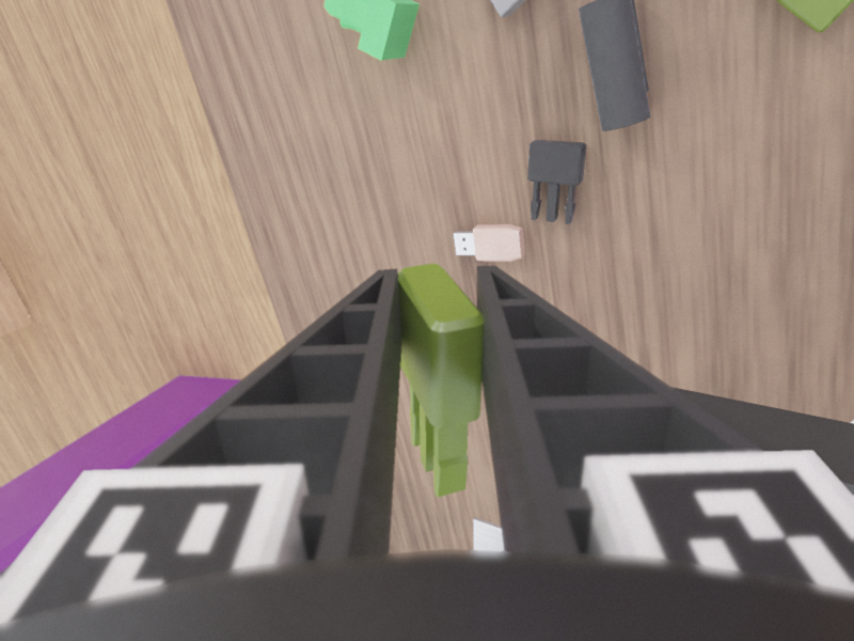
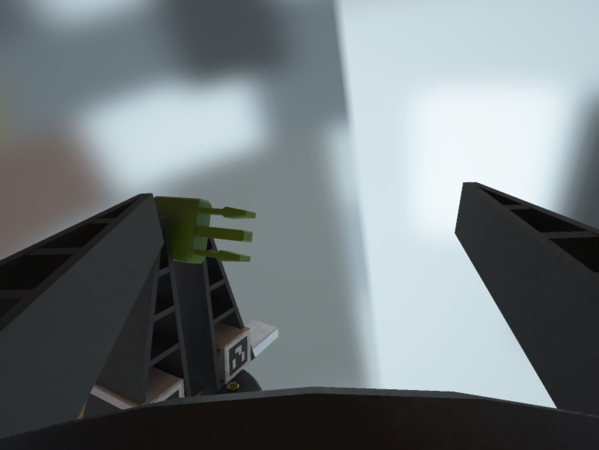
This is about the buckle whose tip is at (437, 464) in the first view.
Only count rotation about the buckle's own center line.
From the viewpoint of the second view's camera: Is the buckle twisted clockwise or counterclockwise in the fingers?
clockwise

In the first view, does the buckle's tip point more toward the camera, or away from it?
away

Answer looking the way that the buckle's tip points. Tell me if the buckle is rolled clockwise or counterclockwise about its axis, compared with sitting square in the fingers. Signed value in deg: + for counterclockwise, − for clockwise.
19

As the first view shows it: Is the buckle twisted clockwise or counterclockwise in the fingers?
counterclockwise

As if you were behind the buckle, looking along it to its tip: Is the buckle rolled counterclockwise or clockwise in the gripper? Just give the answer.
counterclockwise
